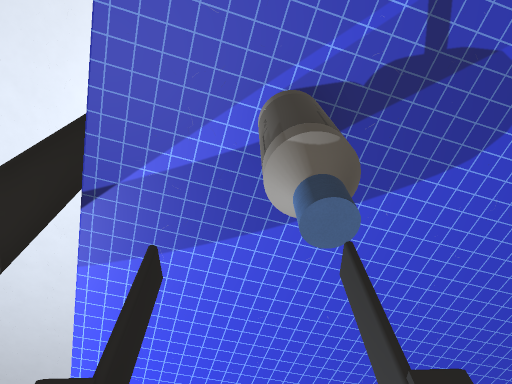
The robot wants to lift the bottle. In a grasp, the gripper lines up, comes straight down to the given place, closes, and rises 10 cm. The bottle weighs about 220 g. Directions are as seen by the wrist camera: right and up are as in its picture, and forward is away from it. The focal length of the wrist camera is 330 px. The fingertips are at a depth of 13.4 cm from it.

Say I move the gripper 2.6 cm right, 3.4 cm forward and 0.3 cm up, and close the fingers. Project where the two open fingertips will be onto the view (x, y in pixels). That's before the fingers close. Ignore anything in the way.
[232, 242] and [375, 239]

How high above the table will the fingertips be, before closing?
14.6 cm

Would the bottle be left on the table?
Yes.
